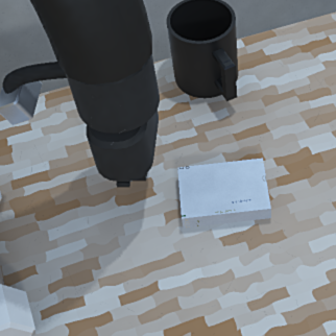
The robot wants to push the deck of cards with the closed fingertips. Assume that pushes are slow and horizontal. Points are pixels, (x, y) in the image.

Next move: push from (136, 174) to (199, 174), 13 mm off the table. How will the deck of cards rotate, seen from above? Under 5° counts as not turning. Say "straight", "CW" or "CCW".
CW
